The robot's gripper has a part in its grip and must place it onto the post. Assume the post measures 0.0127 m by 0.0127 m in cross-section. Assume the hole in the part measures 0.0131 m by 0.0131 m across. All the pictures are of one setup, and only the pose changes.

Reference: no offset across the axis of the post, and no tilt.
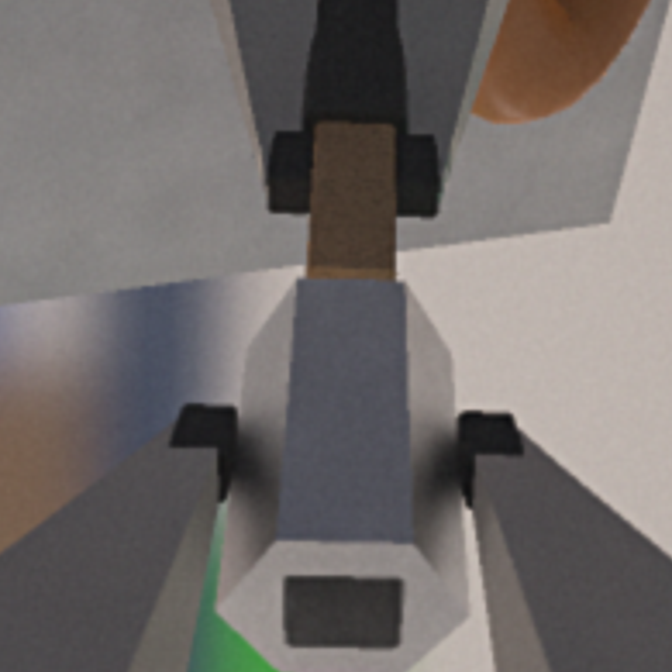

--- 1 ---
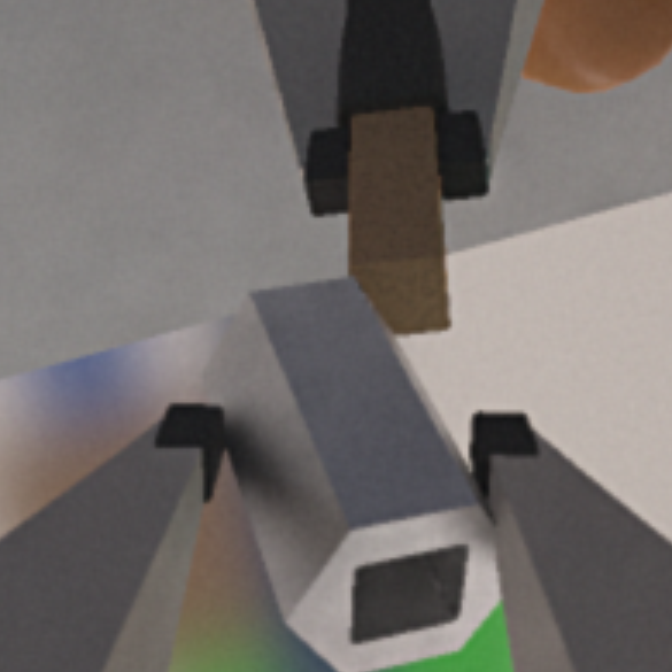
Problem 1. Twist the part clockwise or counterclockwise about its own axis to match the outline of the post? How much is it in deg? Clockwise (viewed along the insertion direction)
11° counterclockwise
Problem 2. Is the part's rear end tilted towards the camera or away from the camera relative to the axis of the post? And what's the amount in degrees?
3° towards
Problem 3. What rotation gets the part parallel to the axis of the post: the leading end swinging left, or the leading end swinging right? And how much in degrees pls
18° right
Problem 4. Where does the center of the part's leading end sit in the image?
(301, 356)

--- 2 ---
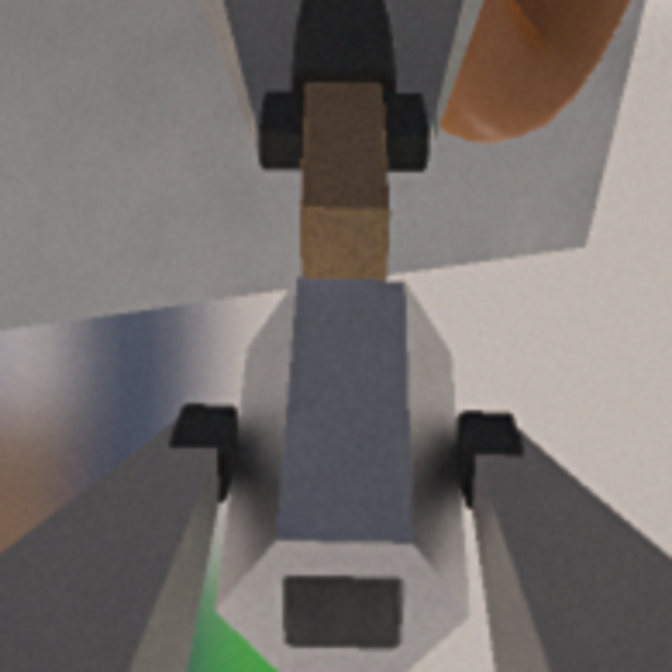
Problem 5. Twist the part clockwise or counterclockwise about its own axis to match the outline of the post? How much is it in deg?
0°
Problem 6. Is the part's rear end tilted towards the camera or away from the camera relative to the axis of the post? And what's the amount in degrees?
2° away
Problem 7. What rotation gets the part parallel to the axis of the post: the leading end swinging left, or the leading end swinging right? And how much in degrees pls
1° left
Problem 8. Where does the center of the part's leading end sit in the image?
(349, 349)

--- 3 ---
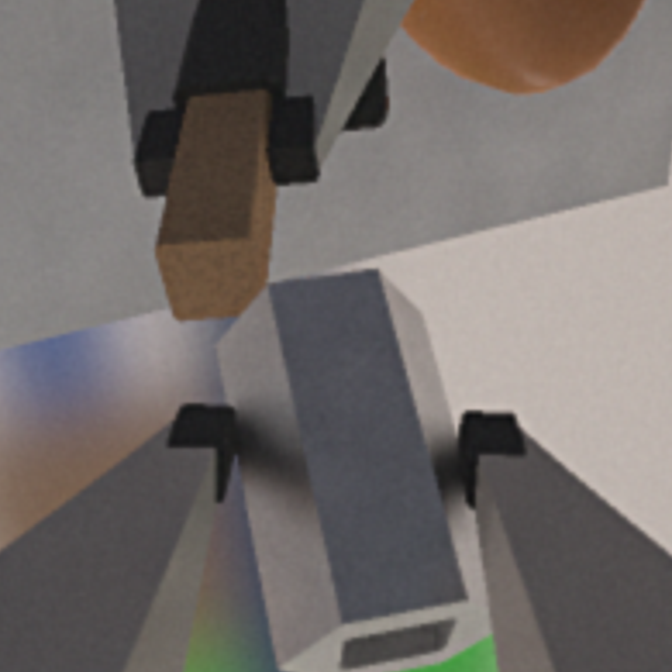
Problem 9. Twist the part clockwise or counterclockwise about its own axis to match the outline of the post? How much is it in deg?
8° counterclockwise
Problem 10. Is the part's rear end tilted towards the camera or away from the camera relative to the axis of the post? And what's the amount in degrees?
17° away
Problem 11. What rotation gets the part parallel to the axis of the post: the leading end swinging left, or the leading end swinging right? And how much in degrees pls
16° right
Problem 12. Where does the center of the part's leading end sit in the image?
(319, 326)

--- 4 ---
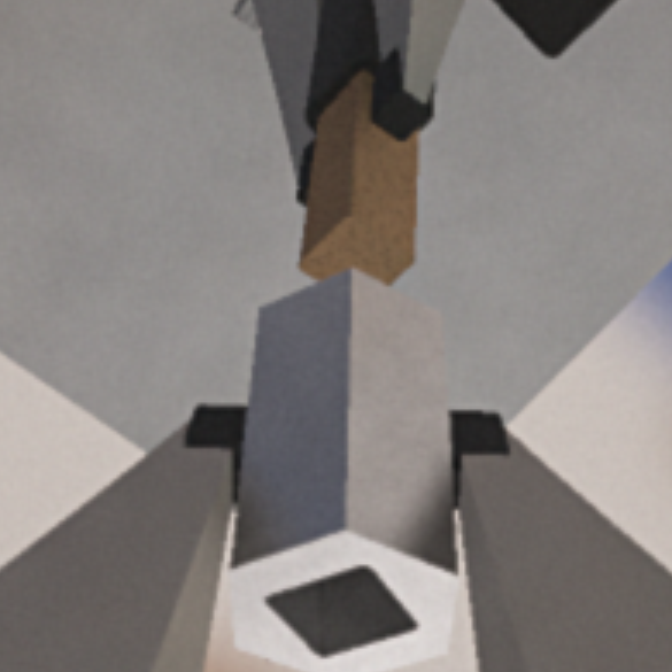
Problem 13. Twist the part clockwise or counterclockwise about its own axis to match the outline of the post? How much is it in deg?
24° counterclockwise
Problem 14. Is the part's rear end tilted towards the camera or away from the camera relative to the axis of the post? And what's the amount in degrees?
3° towards
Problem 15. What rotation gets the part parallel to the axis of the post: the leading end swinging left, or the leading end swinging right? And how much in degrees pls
2° right
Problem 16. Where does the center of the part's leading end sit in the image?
(349, 349)

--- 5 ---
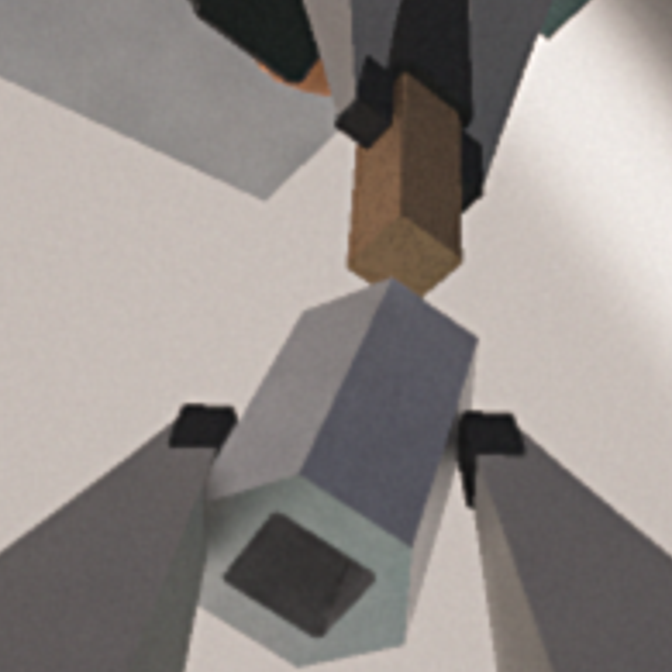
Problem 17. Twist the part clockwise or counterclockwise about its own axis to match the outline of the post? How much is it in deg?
10° clockwise
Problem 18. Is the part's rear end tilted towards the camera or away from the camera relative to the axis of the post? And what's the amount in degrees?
12° towards
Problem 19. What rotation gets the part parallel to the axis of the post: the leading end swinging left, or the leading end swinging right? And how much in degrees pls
11° left
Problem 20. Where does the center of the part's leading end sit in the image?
(387, 367)
